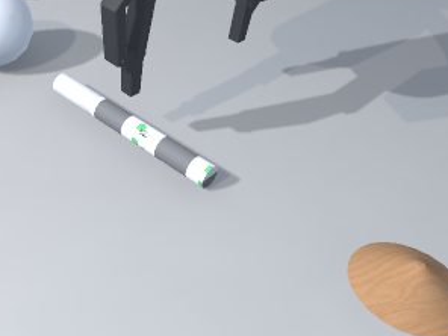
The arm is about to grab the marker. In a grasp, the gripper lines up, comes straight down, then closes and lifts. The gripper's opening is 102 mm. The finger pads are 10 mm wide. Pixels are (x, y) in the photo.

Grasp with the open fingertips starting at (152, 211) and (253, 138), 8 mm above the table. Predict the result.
It's held firmly, and lifts cleanly.
